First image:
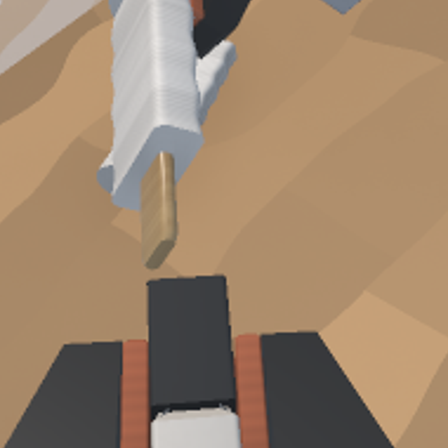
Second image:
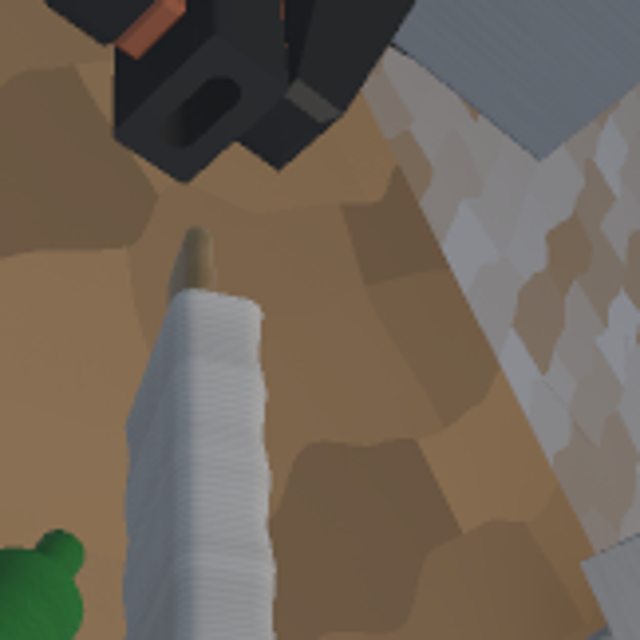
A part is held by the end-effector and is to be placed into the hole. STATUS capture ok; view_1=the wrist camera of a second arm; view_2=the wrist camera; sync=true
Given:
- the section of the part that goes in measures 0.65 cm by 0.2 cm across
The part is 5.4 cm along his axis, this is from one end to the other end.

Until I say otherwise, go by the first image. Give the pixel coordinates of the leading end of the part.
(160, 254)

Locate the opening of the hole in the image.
(187, 312)

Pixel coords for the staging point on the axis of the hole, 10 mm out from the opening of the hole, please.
(182, 227)

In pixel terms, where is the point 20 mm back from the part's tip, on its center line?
(154, 113)

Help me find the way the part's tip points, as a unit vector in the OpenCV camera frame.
[0.13, 0.76, -0.64]

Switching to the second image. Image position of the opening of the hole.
(199, 112)

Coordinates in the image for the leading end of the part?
(189, 255)

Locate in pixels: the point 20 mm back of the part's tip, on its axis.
(192, 475)

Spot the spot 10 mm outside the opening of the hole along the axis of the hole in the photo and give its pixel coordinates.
(201, 205)

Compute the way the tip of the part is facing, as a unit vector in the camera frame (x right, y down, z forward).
[-0.08, -0.75, 0.66]

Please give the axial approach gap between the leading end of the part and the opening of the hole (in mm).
9.8

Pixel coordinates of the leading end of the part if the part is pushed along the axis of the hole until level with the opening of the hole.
(188, 164)

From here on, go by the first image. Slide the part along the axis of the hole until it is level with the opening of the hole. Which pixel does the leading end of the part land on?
(163, 337)

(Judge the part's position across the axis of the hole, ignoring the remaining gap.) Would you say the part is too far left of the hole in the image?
Yes

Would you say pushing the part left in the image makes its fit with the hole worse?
Yes

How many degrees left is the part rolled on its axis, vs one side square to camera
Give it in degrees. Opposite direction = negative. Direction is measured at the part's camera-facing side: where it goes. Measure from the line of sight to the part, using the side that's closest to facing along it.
-24

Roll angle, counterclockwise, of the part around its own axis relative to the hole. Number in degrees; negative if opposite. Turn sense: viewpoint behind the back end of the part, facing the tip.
25

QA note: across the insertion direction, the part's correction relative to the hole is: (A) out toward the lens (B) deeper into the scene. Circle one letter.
A

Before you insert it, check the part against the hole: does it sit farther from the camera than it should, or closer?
Farther
